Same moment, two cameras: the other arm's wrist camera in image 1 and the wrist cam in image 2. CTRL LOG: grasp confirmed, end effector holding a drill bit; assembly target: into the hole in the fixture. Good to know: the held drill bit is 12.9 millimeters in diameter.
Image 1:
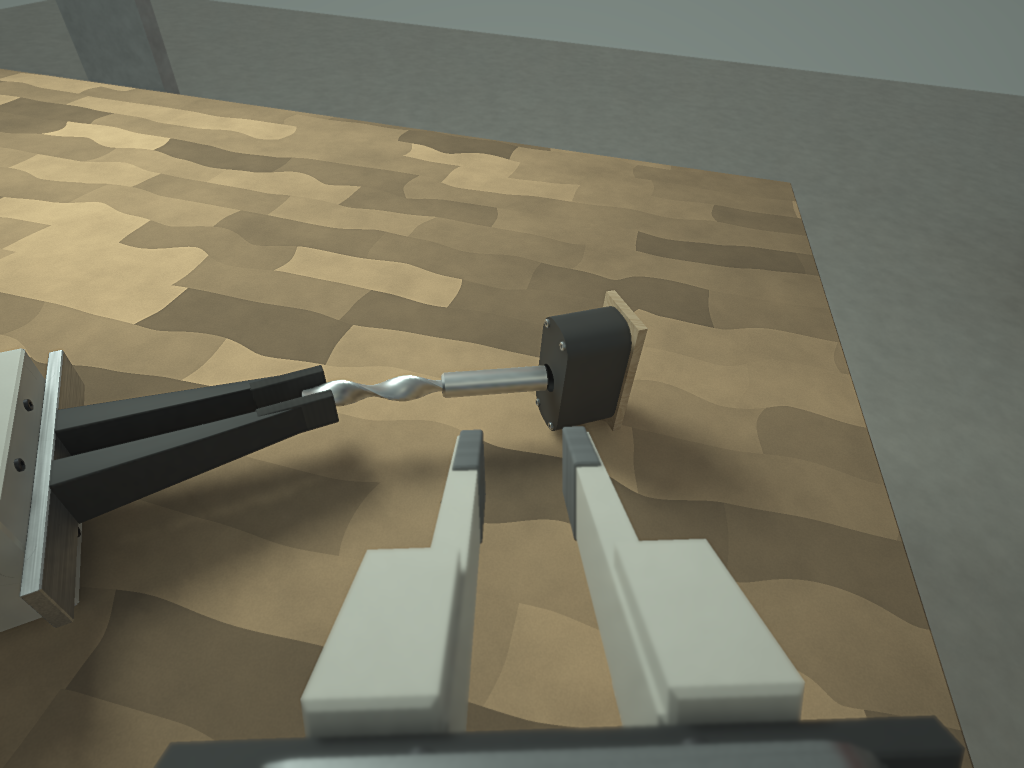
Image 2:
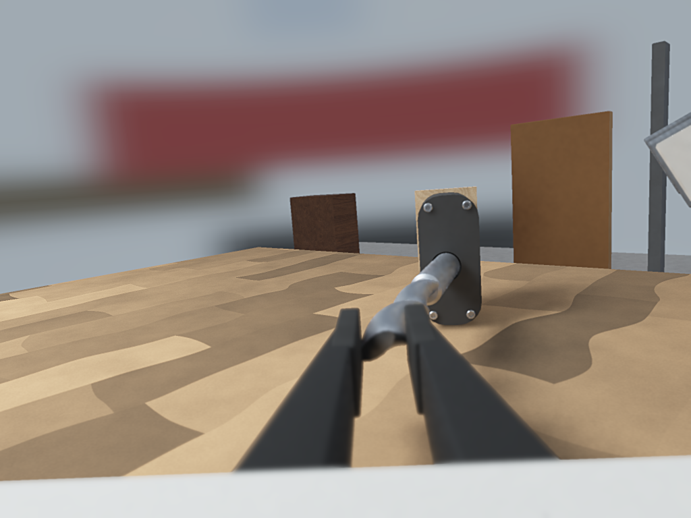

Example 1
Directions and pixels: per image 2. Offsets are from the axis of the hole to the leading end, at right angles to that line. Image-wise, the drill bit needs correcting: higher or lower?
Lower
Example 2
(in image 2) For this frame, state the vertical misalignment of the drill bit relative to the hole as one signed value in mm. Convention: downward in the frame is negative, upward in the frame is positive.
+1 mm
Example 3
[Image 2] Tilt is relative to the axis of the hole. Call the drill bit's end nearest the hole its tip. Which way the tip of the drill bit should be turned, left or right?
It should be turned to the left.
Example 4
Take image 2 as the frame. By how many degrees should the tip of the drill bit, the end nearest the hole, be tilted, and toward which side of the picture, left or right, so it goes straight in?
10° to the left
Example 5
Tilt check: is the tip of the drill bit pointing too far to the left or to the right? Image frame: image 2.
right
